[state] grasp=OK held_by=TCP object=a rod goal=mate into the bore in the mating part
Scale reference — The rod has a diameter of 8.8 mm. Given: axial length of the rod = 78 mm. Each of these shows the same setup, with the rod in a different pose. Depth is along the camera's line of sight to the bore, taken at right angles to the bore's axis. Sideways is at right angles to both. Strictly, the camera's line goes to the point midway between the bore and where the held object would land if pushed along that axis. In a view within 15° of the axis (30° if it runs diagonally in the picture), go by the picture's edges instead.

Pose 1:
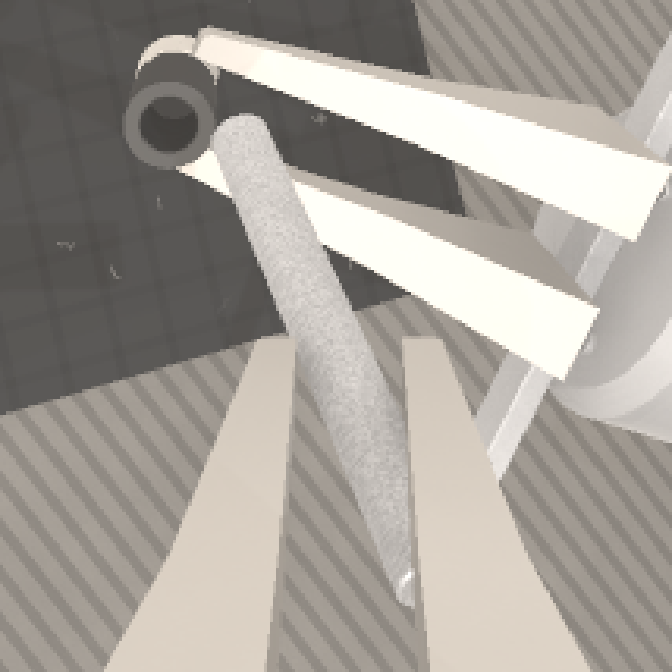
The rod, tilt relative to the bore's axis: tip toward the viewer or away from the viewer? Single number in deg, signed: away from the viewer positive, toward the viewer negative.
-21.8
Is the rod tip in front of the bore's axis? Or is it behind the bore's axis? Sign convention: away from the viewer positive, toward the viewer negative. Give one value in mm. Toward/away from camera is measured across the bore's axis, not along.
-3.8
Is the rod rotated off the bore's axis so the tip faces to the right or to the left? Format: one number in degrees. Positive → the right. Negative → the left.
-17.7
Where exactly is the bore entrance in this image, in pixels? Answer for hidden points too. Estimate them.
(169, 125)
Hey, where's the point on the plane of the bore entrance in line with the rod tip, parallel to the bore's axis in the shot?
(238, 107)
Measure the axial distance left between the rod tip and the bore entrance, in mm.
15.7

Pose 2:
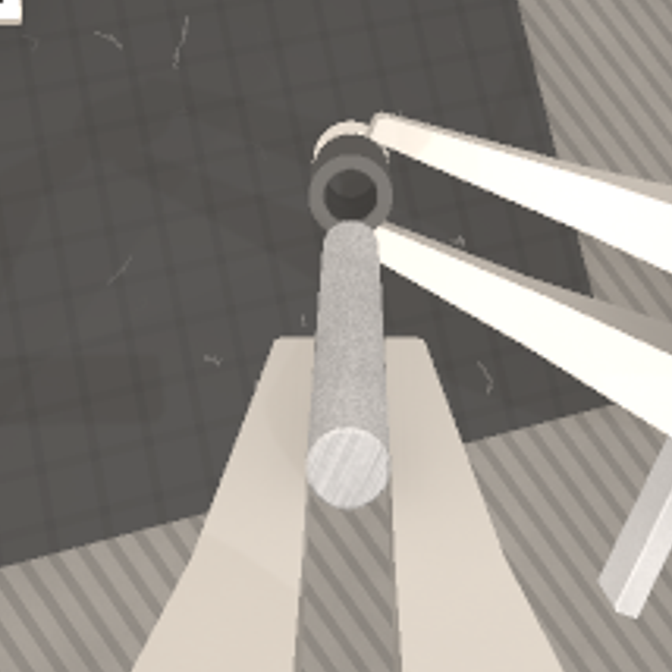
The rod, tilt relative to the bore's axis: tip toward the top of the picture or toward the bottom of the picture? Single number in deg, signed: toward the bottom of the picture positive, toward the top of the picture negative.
-2.0
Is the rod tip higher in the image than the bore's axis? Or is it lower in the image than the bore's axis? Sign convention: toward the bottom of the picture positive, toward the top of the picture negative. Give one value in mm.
2.8
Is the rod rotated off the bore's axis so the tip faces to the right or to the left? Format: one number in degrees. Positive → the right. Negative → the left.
0.1
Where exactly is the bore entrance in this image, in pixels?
(350, 196)
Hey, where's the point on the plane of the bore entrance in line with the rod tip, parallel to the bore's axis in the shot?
(351, 212)
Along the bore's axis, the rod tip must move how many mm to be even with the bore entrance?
Hard to tell when looking along the axis: about 18 to 44 mm. A side view would settle it.

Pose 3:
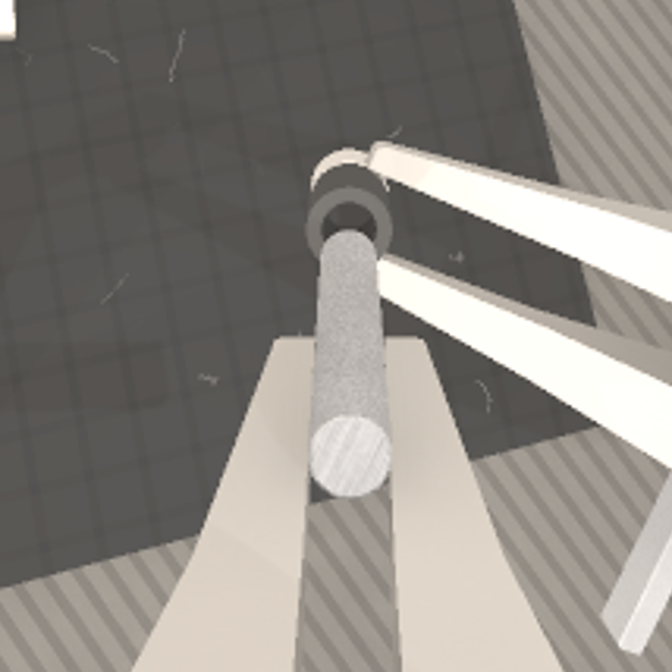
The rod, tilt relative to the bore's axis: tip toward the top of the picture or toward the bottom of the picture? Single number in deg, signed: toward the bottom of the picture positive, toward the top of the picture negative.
0.0
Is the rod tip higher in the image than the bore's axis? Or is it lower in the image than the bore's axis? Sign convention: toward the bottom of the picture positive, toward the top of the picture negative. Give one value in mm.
0.0
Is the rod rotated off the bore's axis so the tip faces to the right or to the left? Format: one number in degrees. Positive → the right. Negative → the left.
-0.2
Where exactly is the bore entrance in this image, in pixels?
(349, 229)
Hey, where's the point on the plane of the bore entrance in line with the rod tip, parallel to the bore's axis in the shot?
(348, 229)
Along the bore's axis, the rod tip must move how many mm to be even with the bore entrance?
Hard to tell when looking along the axis: about 12 to 37 mm. A side view would settle it.

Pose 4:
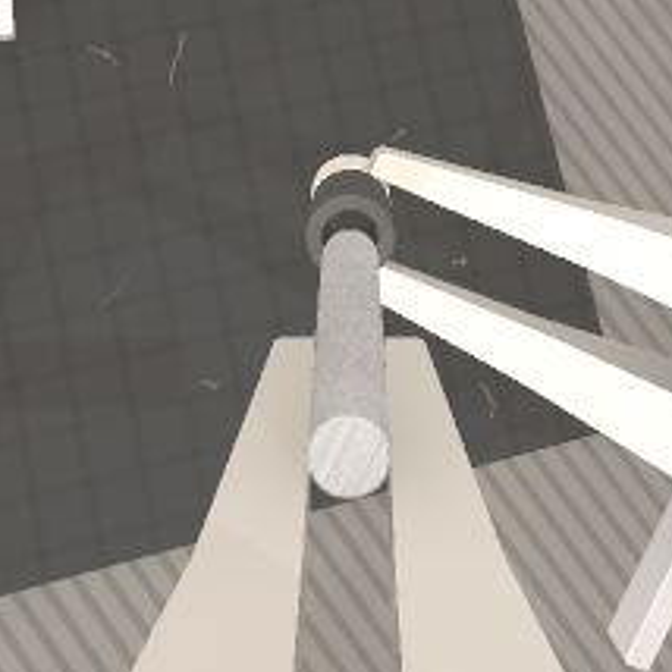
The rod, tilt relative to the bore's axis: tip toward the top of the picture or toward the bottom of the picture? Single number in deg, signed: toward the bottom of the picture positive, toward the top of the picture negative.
0.0
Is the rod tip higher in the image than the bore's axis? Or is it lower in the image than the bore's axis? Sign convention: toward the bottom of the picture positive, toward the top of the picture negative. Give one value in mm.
0.0
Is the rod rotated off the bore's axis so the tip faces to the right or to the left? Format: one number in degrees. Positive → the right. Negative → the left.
0.0
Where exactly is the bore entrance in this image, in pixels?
(350, 238)
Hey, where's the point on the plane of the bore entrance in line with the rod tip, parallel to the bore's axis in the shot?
(350, 238)
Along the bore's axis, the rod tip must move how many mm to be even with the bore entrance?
Hard to tell when looking along the axis: about 6 to 31 mm. A side view would settle it.

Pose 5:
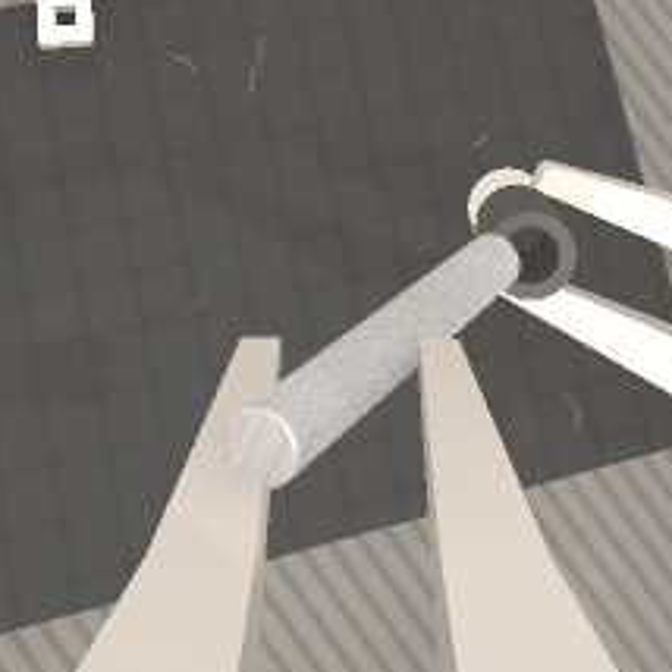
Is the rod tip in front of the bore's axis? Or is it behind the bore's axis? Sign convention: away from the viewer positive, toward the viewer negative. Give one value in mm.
-4.3
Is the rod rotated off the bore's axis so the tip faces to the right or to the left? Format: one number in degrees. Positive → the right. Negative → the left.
22.2
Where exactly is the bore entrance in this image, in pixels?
(531, 256)
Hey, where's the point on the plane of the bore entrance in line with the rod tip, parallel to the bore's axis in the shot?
(487, 246)
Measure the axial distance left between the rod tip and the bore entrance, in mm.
9.3
